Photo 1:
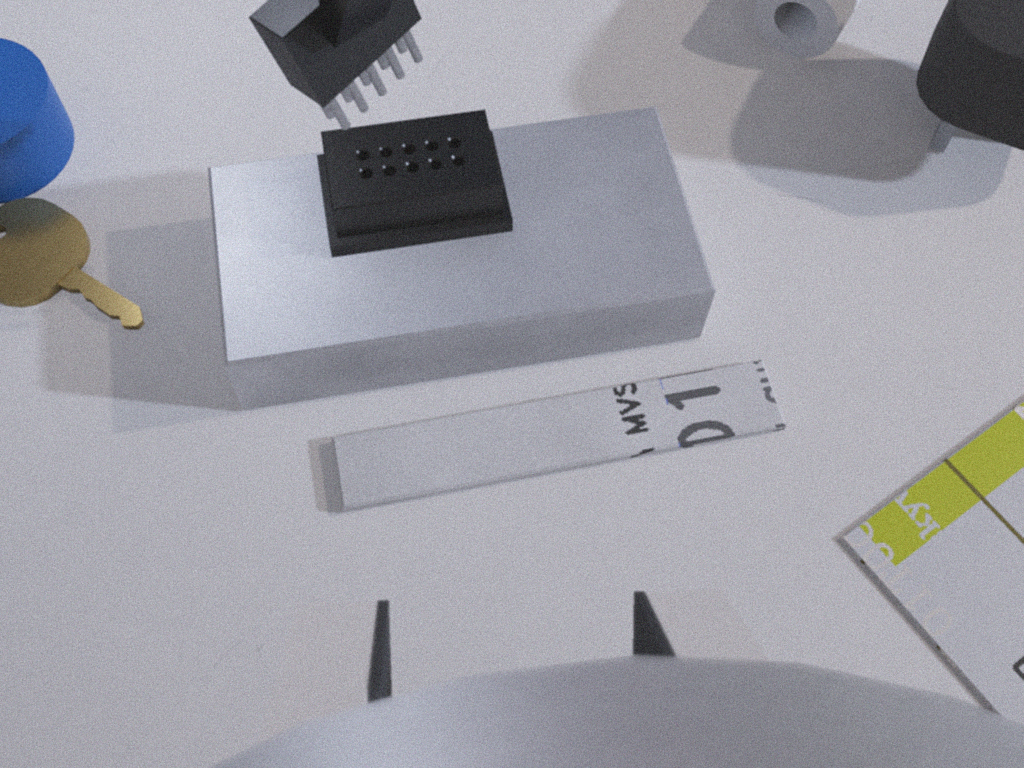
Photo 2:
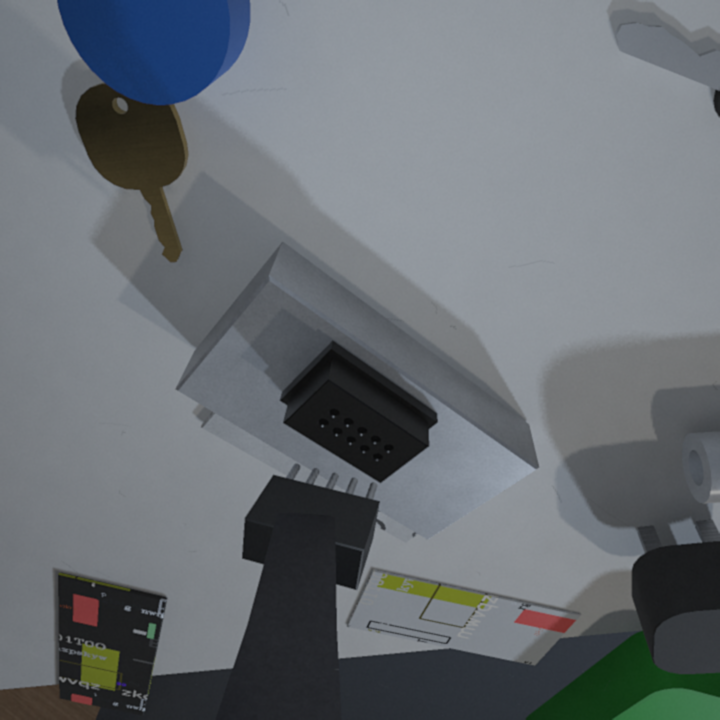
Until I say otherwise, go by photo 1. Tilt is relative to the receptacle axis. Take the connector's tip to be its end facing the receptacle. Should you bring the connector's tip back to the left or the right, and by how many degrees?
The left, 16°
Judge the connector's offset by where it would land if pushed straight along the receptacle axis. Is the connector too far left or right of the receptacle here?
left
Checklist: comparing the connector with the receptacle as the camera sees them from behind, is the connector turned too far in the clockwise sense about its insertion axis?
No
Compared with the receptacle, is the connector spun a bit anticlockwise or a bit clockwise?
anticlockwise
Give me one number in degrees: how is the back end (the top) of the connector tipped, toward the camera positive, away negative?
-5°
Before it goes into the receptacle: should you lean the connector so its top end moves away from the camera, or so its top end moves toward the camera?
toward
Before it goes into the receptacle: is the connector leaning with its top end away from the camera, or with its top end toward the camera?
away
